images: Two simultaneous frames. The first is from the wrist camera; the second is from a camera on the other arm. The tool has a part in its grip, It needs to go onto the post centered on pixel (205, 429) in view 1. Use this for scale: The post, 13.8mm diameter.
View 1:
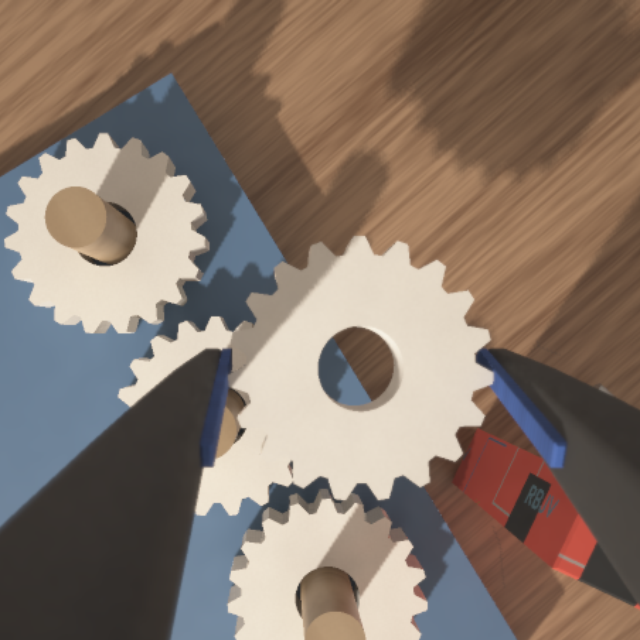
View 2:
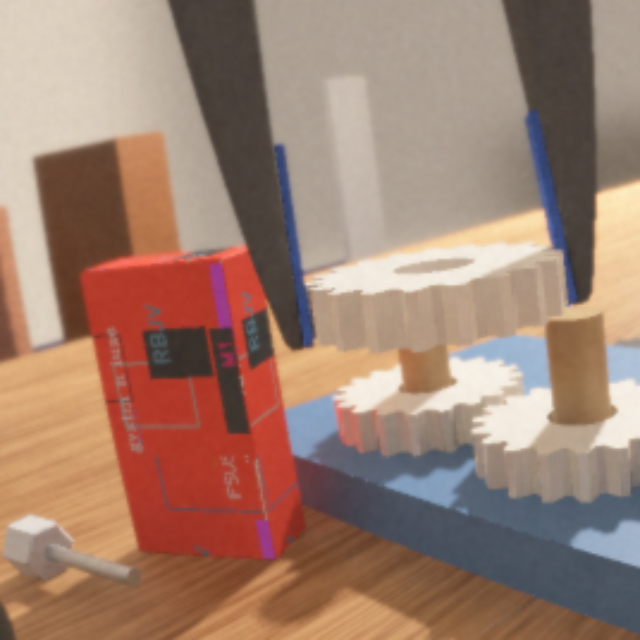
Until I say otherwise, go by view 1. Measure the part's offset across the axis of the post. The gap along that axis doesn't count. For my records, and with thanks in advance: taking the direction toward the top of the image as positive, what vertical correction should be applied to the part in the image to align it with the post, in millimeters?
-14.7 mm
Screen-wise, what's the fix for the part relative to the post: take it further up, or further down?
Take it further down on the screen.
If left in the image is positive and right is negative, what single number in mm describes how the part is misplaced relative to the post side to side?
-32.6 mm
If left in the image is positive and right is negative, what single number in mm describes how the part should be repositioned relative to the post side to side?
+32.6 mm
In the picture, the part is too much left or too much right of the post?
Too much right
